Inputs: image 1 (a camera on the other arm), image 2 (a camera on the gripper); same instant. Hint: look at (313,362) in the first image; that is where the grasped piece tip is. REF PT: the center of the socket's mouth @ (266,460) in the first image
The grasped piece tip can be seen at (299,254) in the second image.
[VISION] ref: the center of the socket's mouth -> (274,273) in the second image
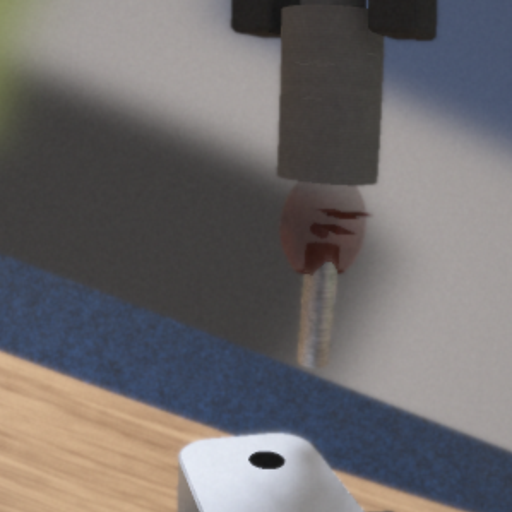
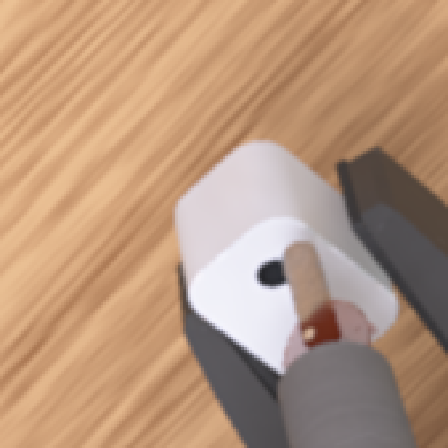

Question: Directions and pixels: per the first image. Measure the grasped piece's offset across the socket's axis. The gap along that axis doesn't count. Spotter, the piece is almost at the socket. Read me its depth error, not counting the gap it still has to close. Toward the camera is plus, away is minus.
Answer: -8.2 mm
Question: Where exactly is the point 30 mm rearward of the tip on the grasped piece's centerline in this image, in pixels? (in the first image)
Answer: (330,101)
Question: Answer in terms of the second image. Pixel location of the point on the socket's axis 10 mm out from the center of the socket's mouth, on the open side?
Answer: (288,328)
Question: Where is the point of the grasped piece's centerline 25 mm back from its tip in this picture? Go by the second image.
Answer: (342,408)
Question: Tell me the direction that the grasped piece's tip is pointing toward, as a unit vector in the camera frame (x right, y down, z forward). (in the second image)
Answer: [0.01, -0.66, 0.75]
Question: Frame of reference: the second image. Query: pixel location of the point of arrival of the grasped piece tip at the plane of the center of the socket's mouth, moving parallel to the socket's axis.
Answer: (286,206)
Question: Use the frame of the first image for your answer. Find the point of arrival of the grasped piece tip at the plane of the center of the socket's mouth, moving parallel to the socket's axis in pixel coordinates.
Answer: (305,430)
